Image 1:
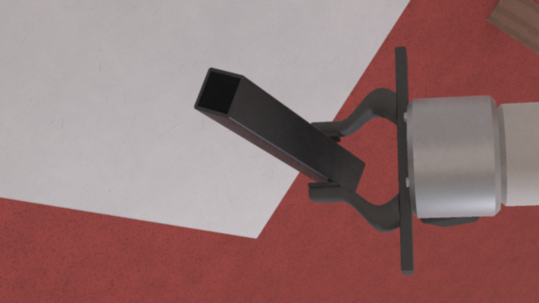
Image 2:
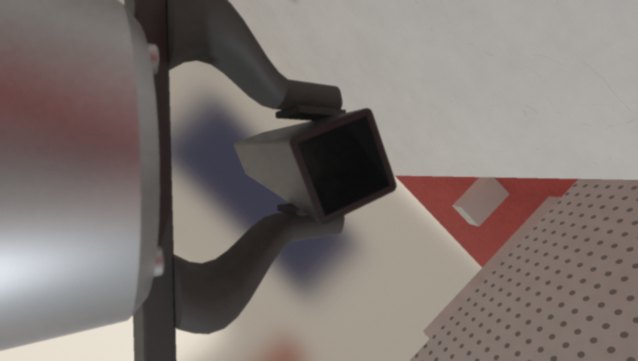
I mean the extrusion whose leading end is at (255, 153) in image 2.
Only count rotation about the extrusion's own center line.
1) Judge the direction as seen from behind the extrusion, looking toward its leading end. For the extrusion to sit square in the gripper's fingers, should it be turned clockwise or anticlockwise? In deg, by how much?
clockwise, 21°

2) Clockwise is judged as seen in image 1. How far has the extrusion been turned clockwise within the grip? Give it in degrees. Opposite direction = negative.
21

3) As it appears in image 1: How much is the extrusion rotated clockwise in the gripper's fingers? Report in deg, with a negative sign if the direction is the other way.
21

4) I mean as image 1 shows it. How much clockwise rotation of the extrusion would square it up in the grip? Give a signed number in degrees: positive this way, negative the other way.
-21
